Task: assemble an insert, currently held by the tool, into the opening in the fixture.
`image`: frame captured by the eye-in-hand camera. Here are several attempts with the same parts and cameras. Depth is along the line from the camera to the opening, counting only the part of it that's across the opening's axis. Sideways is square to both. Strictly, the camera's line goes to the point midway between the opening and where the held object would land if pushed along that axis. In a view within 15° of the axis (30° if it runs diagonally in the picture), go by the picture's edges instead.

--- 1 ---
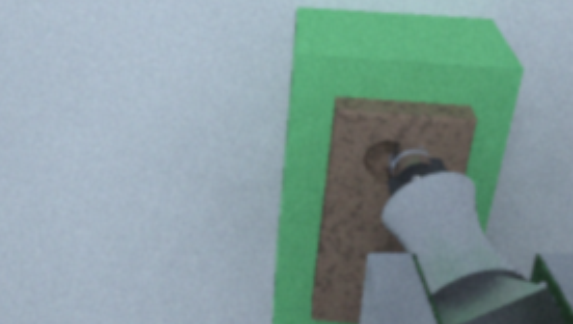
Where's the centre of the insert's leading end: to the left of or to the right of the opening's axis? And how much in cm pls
right, 0.46 cm
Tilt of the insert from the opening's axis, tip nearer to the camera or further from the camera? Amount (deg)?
nearer, 2°
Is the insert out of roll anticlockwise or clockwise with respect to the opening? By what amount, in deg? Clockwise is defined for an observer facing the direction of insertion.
anticlockwise, 33°
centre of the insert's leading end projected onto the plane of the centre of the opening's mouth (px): (407, 158)

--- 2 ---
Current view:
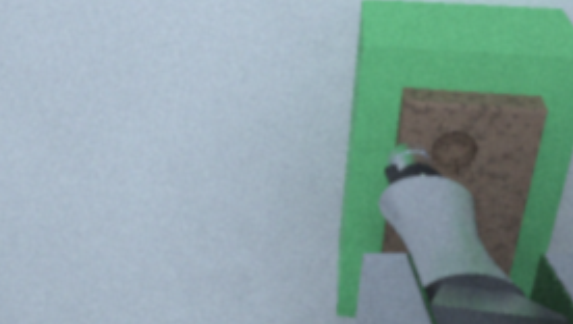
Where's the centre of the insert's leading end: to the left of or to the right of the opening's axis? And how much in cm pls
left, 1.00 cm
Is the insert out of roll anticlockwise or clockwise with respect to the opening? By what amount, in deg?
clockwise, 9°
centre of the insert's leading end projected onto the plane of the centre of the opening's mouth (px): (405, 150)

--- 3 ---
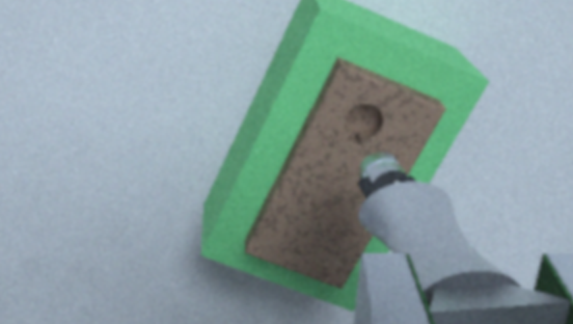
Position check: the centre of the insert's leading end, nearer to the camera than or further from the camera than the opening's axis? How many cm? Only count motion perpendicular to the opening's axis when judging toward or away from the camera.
nearer, 0.14 cm
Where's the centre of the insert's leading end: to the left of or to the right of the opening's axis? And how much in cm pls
left, 0.14 cm
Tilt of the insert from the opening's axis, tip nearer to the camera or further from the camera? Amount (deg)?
nearer, 6°
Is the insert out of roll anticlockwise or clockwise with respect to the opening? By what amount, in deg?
anticlockwise, 23°
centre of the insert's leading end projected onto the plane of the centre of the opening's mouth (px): (356, 119)

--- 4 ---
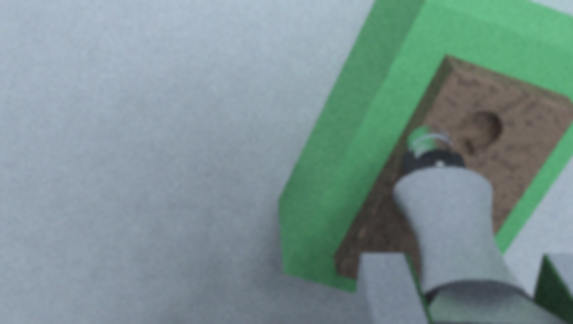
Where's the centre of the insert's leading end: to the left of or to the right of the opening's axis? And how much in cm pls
left, 1.03 cm
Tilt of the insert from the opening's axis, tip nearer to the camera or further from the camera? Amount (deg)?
nearer, 2°
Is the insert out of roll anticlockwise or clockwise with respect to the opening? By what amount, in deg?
anticlockwise, 19°
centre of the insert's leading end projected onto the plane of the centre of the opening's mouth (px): (427, 140)

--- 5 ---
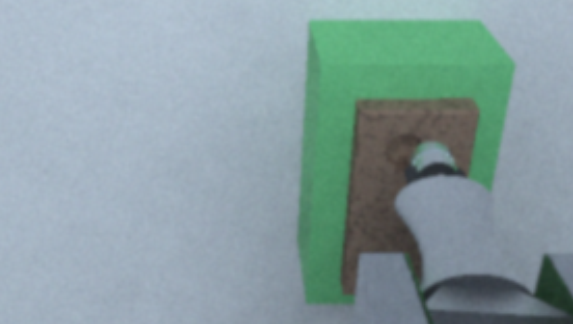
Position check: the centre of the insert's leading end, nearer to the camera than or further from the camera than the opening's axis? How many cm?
nearer, 1.18 cm
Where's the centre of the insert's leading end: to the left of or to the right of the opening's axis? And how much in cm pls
right, 0.47 cm
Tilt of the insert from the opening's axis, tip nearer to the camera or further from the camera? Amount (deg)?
further, 2°
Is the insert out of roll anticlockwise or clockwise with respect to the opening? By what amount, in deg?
clockwise, 1°
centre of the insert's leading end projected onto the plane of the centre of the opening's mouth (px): (405, 105)

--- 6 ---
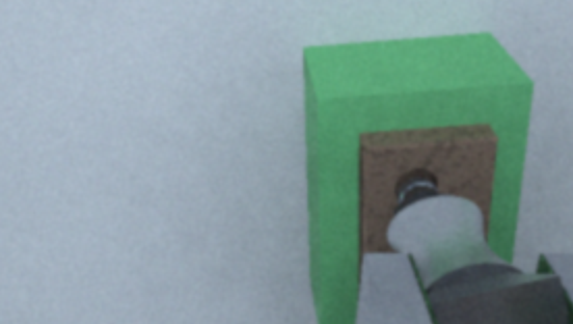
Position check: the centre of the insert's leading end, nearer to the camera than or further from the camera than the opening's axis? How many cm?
nearer, 0.16 cm
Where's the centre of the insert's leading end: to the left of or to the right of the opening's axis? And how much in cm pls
left, 0.07 cm
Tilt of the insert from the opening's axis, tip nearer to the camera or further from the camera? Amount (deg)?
further, 12°
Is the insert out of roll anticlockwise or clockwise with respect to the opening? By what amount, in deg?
anticlockwise, 12°
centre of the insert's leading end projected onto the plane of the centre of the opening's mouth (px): (411, 183)

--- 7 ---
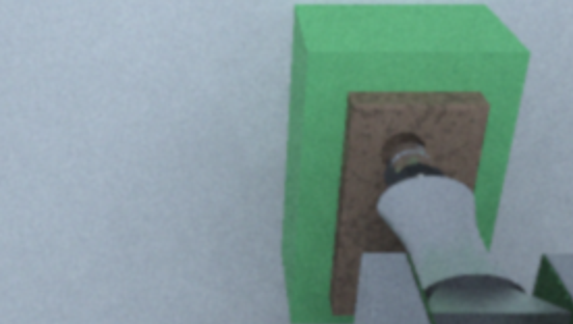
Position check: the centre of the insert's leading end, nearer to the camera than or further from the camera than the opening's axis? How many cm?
0.00 cm
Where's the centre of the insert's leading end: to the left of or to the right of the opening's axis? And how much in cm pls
0.00 cm
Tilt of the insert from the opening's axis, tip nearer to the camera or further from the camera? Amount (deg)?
0°
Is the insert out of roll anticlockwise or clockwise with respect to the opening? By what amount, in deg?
0°
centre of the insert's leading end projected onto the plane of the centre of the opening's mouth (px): (403, 152)

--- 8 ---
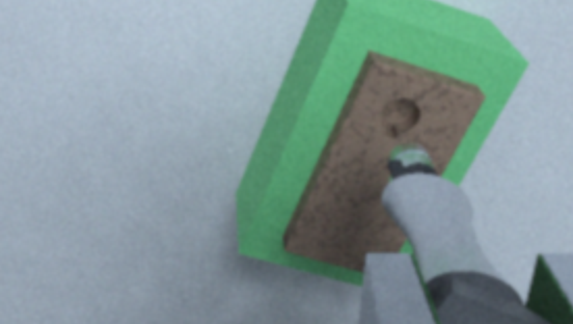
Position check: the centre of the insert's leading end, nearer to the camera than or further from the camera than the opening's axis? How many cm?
nearer, 0.29 cm
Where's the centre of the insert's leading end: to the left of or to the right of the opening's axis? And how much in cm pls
left, 0.26 cm
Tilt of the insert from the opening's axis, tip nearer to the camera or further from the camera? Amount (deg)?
0°
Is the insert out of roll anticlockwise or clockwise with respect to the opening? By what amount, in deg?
clockwise, 6°
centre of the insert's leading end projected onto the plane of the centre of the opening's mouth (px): (386, 111)
